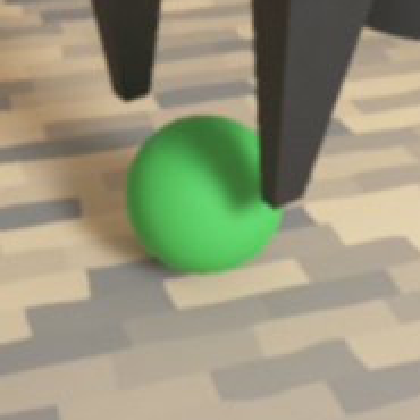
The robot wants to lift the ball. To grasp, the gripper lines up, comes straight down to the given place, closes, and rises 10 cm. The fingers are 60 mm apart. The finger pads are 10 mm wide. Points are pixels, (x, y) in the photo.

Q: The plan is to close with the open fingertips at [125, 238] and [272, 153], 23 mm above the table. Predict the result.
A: It's held firmly, and lifts cleanly.
